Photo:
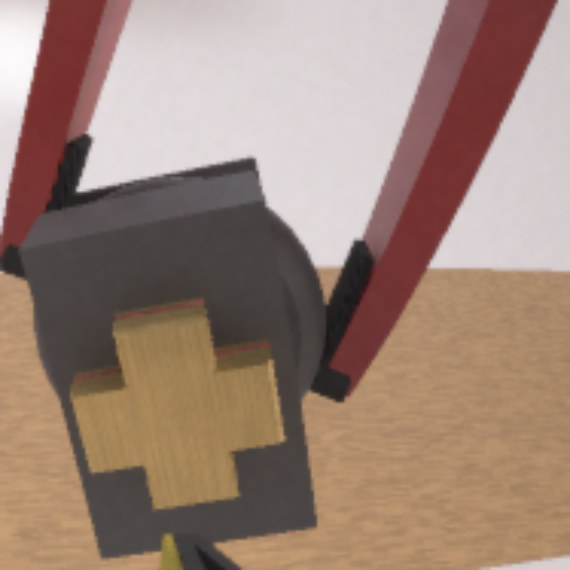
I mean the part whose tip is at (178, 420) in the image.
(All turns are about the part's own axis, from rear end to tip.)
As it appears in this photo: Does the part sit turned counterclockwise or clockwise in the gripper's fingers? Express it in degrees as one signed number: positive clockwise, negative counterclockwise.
-32
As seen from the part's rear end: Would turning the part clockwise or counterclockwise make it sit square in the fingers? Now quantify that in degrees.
counterclockwise, 32°
